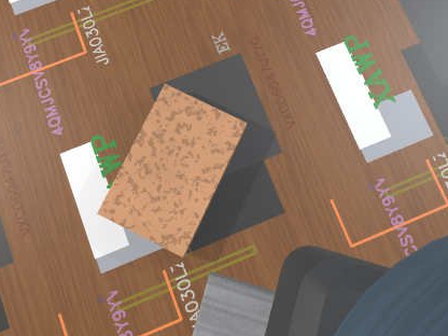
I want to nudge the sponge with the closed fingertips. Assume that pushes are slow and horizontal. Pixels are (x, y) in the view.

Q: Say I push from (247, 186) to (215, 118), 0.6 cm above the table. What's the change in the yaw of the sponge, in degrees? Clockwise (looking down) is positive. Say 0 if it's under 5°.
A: -30
